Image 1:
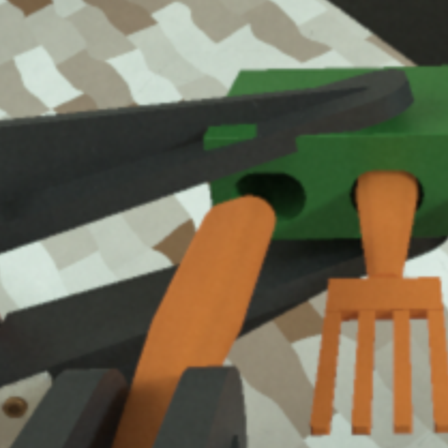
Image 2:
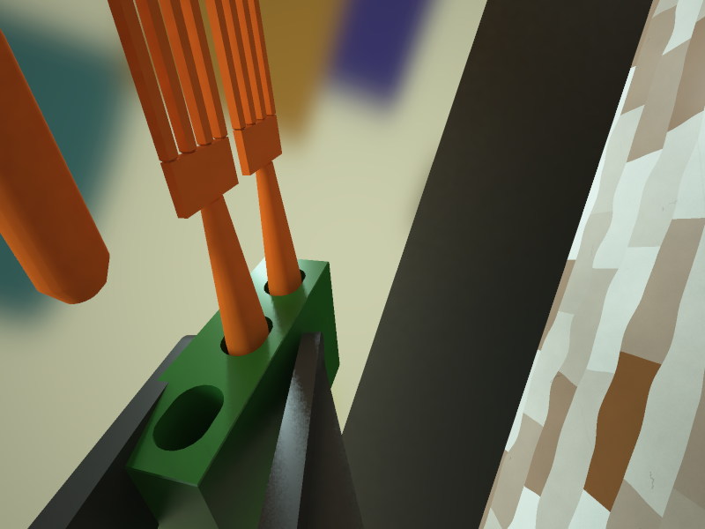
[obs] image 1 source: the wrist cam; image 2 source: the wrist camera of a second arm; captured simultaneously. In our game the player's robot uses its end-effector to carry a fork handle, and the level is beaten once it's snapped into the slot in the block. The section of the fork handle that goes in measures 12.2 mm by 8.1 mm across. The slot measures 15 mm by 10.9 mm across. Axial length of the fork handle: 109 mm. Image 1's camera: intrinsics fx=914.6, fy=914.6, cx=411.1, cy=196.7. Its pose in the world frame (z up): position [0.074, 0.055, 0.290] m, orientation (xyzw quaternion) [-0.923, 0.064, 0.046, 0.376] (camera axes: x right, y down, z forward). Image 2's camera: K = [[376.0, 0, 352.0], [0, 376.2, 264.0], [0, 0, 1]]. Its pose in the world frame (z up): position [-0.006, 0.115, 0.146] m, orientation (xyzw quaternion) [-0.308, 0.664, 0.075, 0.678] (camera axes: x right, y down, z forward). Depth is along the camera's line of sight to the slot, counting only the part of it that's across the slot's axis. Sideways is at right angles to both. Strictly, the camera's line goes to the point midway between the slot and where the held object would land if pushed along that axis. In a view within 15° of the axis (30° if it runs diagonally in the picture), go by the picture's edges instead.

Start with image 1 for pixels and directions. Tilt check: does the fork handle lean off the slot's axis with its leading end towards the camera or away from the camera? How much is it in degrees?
1° towards
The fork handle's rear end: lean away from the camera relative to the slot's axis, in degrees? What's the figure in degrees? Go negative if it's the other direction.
1
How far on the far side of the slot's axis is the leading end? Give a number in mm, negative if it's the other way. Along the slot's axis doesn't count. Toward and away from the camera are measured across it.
-9.7
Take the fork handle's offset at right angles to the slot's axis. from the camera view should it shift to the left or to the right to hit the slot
to the right
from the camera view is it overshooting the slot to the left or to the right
to the left
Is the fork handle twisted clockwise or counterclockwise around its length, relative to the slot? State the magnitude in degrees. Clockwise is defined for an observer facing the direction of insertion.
18° counterclockwise
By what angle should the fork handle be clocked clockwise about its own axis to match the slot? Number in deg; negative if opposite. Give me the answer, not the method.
18
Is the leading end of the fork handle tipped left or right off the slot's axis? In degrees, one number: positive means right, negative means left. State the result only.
1
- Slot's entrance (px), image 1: (268,197)
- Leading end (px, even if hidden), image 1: (243,211)
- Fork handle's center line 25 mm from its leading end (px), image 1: (212,286)
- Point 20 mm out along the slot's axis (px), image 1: (255,242)
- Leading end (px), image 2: (86,290)
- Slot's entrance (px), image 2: (189,415)
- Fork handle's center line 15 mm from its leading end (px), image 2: (39,205)
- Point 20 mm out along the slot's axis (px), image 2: (156,338)
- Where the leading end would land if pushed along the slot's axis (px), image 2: (146,405)
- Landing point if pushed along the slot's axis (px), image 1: (265,149)
